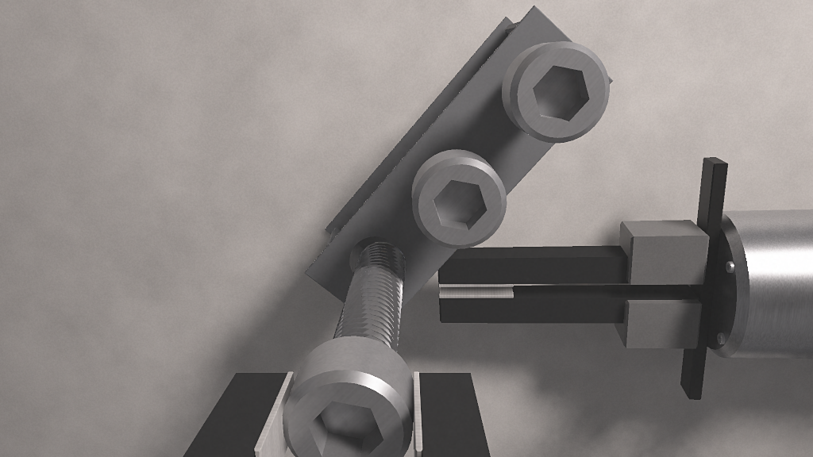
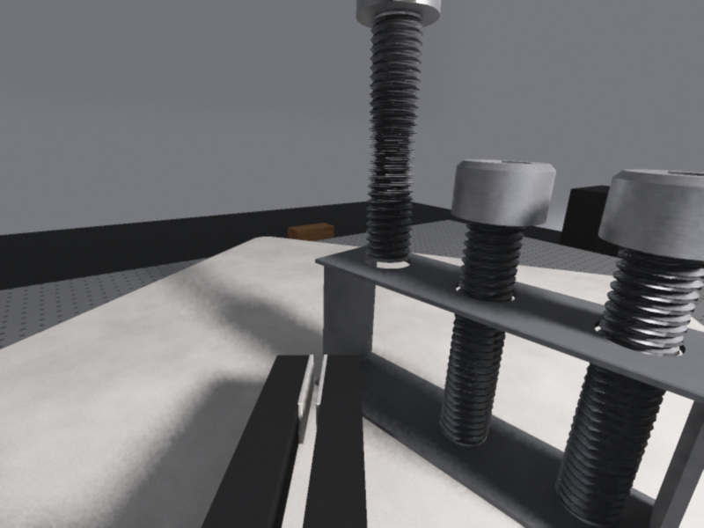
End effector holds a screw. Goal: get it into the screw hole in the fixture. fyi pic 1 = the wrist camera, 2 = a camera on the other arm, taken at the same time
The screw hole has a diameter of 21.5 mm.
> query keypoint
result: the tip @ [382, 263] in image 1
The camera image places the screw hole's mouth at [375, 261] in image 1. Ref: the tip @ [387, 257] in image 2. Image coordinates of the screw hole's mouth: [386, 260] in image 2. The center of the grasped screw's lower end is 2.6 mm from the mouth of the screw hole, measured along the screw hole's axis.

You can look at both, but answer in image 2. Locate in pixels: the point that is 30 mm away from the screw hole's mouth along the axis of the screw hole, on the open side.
[391, 193]

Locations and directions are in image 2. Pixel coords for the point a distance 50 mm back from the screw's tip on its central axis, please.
[392, 138]

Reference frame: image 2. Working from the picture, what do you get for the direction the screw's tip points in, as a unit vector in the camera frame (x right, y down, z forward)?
[-0.01, 0.96, 0.28]

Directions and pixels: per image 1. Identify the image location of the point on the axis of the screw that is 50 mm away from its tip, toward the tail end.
[370, 317]

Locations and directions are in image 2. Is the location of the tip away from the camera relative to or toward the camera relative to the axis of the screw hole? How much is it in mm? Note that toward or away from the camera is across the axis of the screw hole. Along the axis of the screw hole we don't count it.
Toward, 3.1 mm

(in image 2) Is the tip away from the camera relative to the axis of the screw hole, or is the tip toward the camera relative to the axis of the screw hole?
Toward

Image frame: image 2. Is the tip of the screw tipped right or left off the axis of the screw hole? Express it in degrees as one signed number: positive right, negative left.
1

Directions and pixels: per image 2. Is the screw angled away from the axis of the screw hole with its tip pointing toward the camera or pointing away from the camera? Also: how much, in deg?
Toward, 2 degrees

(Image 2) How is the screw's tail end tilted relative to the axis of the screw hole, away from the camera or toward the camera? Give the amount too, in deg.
Away, 2 degrees

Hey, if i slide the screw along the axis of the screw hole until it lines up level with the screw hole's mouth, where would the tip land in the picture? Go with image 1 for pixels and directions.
[382, 261]

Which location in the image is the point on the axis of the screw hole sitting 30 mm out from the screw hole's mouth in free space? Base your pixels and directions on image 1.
[371, 288]

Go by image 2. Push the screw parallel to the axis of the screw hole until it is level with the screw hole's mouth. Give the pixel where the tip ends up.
[387, 262]

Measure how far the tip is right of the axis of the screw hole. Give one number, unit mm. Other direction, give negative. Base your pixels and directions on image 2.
0.2

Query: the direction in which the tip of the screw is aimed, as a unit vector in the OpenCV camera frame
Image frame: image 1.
[0.04, -0.30, 0.95]

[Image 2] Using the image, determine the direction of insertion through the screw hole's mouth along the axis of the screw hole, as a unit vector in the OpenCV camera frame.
[-0.03, 0.95, 0.32]

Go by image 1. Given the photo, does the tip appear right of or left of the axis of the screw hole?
Right

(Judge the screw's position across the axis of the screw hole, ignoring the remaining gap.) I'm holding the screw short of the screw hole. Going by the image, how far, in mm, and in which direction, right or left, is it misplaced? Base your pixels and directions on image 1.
3.0 mm, right
